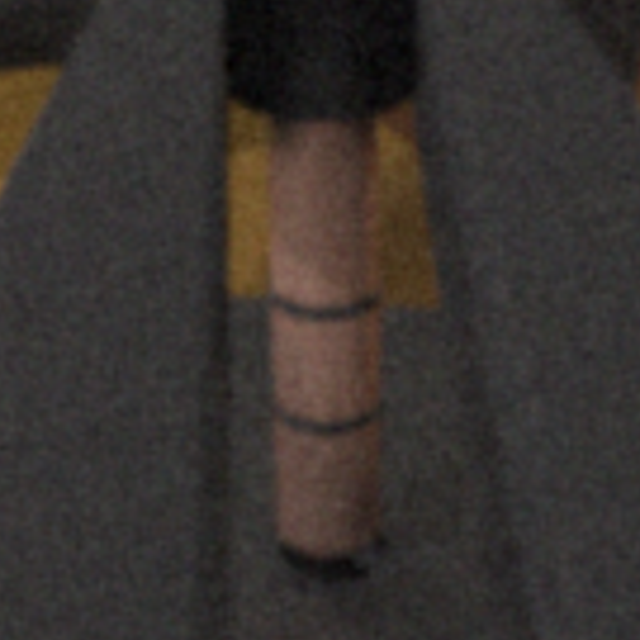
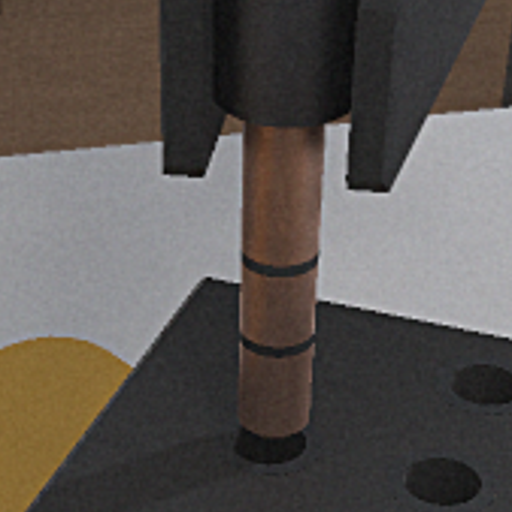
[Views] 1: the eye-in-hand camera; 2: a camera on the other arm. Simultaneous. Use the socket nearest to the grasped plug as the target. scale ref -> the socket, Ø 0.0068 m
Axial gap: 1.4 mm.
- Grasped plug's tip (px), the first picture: (330, 537)
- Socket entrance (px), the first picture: (334, 549)
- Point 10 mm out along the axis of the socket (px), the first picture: (332, 407)
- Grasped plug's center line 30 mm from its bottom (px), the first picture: (322, 83)
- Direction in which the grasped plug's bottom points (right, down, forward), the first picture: [0.02, 0.92, 0.39]
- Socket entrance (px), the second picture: (268, 442)
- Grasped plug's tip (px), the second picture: (273, 424)
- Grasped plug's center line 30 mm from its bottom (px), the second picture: (285, 95)
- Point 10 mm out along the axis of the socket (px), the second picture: (271, 345)
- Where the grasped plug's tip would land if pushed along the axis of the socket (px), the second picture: (272, 437)
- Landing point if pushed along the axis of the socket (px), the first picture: (330, 557)
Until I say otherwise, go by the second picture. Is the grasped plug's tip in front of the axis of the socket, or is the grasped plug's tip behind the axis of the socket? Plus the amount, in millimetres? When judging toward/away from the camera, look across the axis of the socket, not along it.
Behind, 1 mm
